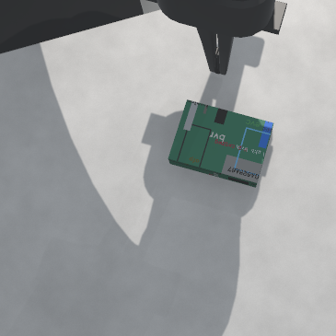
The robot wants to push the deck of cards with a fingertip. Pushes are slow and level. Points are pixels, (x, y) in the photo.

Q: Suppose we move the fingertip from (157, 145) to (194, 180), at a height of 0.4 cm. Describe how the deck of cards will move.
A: It slides, and turns counterclockwise by about 35° (seen from above).
